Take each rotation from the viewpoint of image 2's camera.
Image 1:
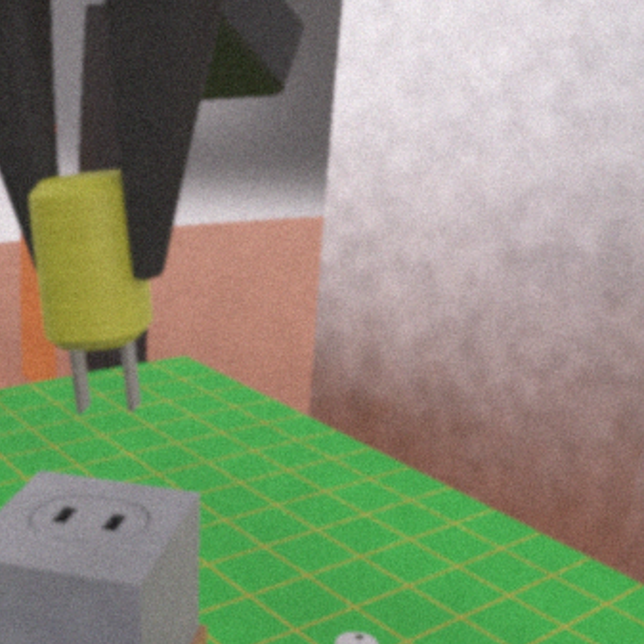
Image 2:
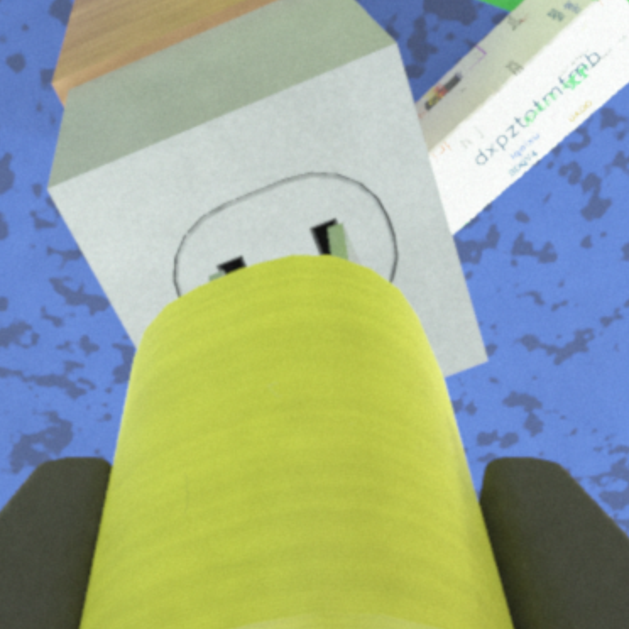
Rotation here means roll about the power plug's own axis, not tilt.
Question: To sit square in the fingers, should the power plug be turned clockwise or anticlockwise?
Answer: clockwise

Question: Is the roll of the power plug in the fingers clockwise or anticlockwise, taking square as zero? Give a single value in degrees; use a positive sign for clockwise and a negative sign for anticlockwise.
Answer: -24
